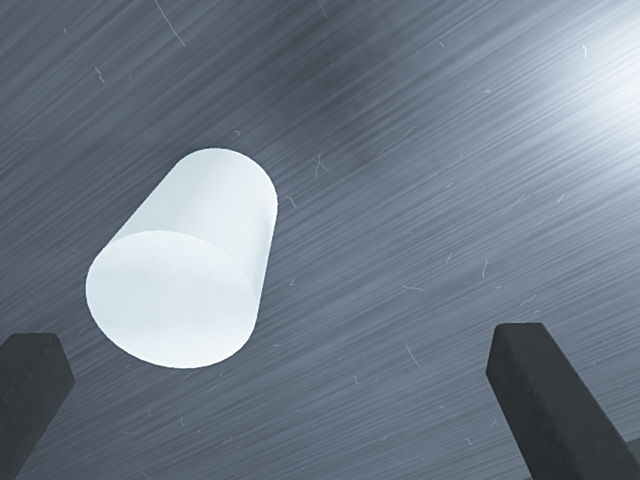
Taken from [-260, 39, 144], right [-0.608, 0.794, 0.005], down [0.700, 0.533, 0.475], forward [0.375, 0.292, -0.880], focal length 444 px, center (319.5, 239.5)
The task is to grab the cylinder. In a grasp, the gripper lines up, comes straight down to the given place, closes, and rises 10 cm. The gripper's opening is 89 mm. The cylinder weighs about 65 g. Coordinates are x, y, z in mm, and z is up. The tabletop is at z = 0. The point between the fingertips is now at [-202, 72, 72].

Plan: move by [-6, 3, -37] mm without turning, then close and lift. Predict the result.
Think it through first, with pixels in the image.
Open fingertips: [151, 257] and [466, 250]
Their height above the table: 35 mm
Way in: a finger hits the cylinder at [105, 287].
Answer: A finger hits the cylinder on the way in.
